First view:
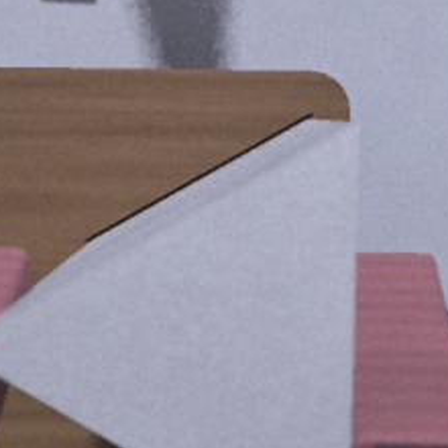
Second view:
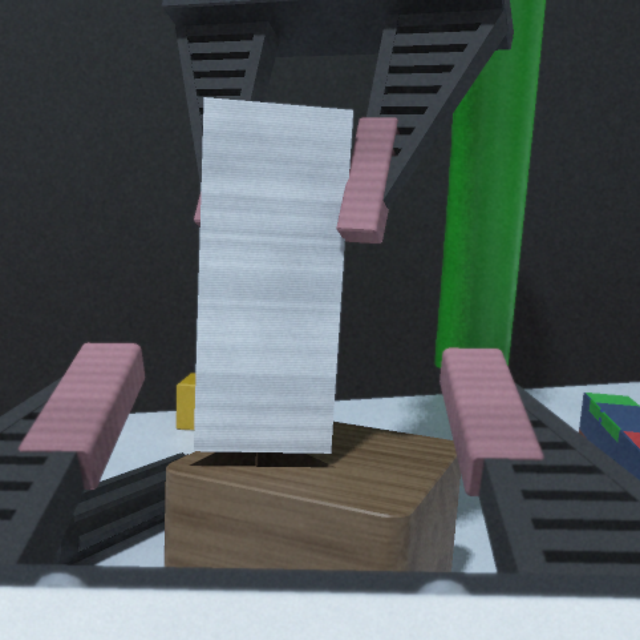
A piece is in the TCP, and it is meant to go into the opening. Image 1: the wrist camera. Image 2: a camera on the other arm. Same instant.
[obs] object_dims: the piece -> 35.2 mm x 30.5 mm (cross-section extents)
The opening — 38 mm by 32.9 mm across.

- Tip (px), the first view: (234, 242)
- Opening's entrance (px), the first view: (234, 242)
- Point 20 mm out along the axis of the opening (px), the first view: (232, 257)
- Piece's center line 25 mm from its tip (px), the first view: (231, 262)
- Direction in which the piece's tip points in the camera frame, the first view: [0.01, -0.13, 0.99]
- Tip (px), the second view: (261, 440)
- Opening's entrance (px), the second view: (261, 453)
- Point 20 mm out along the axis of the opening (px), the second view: (264, 381)
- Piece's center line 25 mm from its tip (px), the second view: (265, 349)
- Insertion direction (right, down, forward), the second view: [-0.06, 0.98, 0.18]
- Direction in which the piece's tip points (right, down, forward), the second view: [-0.06, 0.98, 0.18]
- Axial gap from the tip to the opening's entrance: 4 mm
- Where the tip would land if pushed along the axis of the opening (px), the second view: (260, 454)
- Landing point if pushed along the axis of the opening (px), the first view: (234, 240)
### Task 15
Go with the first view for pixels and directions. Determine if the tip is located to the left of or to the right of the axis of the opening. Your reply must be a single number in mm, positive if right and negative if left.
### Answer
0
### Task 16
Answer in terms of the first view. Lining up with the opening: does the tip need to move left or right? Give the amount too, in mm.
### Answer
0 mm
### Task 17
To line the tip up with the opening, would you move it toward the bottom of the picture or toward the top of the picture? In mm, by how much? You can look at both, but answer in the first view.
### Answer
0 mm
